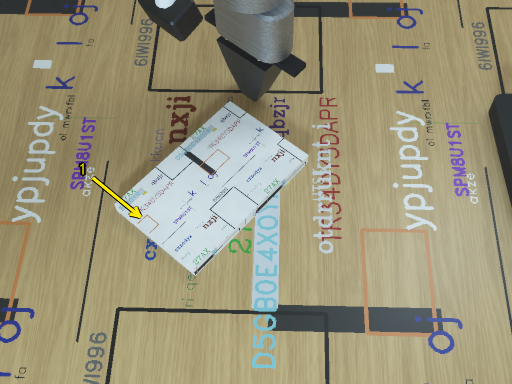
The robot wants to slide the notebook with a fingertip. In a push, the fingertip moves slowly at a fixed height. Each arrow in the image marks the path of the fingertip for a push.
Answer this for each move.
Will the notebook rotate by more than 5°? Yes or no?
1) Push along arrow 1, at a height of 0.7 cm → Yes
